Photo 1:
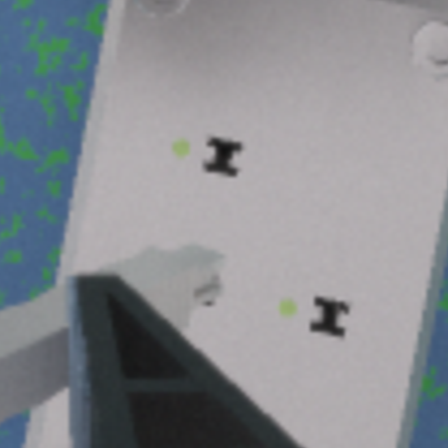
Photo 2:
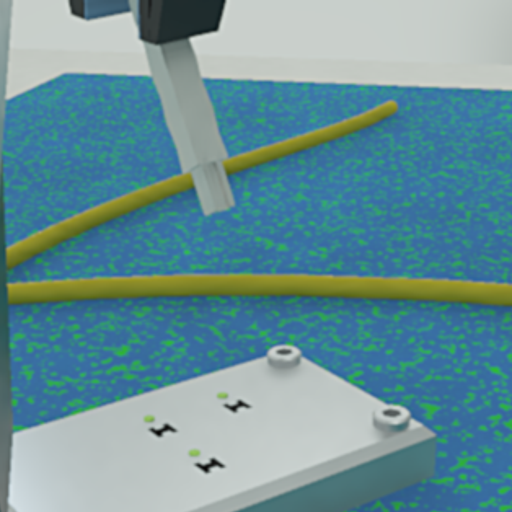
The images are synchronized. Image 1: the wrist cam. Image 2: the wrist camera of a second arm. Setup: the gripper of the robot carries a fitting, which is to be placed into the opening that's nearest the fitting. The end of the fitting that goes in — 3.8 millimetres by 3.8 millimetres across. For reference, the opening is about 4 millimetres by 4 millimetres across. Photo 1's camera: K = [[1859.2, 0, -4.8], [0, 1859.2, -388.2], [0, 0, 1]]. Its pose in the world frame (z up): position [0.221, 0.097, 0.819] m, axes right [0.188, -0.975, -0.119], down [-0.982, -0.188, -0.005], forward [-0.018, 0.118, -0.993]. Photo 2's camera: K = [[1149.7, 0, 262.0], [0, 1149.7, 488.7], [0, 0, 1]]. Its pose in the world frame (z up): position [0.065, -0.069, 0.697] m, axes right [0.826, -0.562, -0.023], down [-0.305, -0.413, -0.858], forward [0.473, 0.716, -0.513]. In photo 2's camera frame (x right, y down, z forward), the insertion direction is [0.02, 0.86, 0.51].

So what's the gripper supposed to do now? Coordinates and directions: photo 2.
Tilt the fitting's rear end 16 degrees to the right and 23 degrees toward the viewer, pivoting on its tip. Move the fitting 1.5 mm to the right and 0.7 mm toward the viewer. Then push it straight in.
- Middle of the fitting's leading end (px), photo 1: (207, 268)
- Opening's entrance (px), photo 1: (223, 156)
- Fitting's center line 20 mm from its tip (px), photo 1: (98, 320)
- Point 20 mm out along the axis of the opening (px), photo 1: (223, 212)
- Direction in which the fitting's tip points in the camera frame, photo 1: [0.57, 0.06, 0.82]
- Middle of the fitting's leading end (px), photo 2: (220, 210)
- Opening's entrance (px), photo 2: (237, 406)
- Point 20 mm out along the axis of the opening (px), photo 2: (232, 299)
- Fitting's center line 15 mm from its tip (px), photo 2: (190, 118)
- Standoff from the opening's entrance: 34.9 mm
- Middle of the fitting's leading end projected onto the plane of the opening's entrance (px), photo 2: (228, 404)
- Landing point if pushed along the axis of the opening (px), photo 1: (209, 162)

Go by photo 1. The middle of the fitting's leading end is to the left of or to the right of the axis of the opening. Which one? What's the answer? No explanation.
Left
